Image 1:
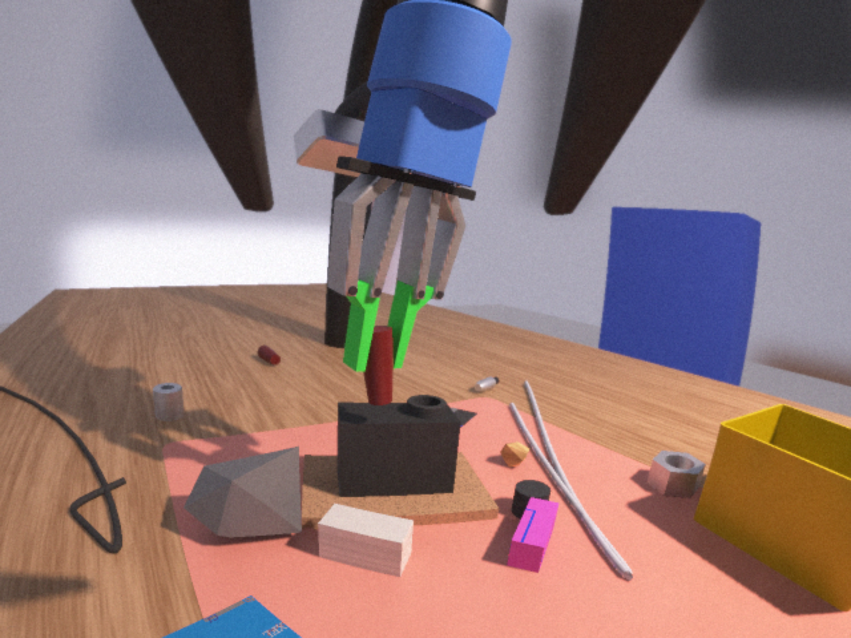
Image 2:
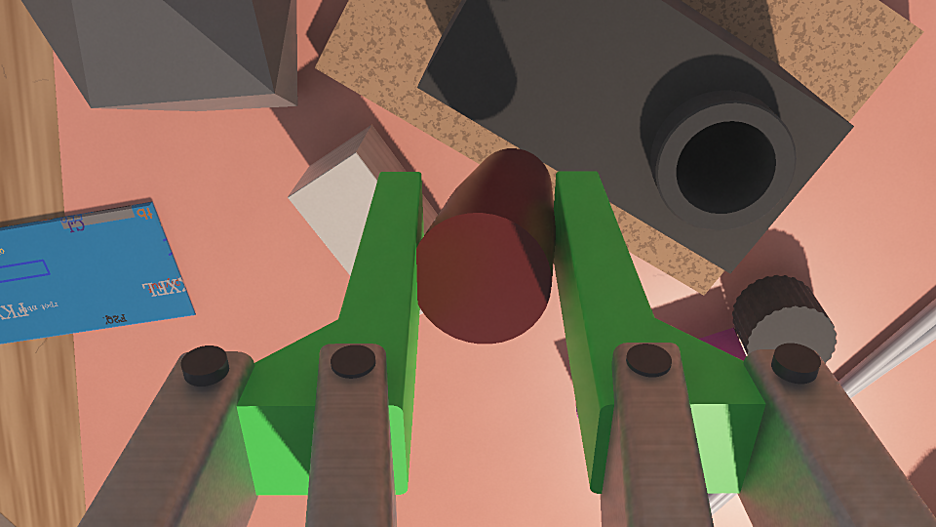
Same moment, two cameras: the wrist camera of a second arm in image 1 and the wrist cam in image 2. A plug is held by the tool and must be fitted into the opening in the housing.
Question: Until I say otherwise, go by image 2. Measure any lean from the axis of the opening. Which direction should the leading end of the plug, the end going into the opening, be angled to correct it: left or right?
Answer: left

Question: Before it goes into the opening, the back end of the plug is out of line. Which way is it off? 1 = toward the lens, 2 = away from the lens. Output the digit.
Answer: 1

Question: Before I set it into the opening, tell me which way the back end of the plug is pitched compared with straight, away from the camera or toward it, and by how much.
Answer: Toward the camera by 5°
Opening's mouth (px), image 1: (426, 401)
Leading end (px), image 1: (380, 401)
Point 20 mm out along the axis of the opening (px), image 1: (429, 370)
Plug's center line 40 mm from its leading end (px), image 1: (375, 333)
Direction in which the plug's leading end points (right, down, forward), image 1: [0.05, 0.98, 0.17]
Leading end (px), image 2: (512, 186)
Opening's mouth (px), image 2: (725, 168)
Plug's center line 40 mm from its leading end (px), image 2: (482, 273)
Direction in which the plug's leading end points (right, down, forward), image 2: [0.15, -0.38, 0.91]
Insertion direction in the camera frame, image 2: [0.06, -0.44, 0.90]
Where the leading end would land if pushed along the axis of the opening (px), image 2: (513, 171)
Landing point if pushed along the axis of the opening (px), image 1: (379, 413)

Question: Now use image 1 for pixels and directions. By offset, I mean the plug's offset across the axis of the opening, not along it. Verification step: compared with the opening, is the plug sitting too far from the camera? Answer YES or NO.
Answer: NO

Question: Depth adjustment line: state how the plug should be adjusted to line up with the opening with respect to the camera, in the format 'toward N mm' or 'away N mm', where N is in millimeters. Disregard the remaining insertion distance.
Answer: away 26.6 mm
